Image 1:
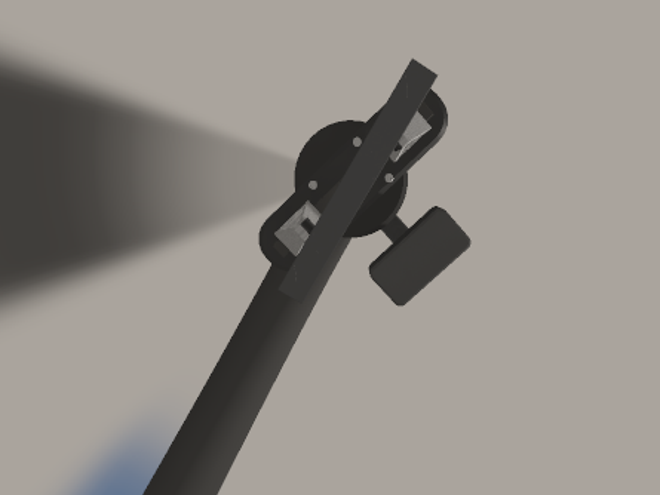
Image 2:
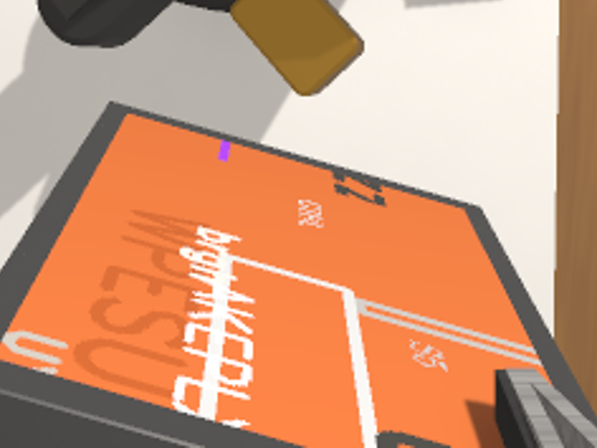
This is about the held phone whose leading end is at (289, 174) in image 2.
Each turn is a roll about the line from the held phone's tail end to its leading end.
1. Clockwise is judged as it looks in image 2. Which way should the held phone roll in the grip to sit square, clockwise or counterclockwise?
counterclockwise
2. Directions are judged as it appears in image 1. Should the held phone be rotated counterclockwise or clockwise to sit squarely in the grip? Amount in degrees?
clockwise, 16°
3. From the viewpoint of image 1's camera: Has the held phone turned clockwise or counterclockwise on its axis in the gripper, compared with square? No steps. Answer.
counterclockwise
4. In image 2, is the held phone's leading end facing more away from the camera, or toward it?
away
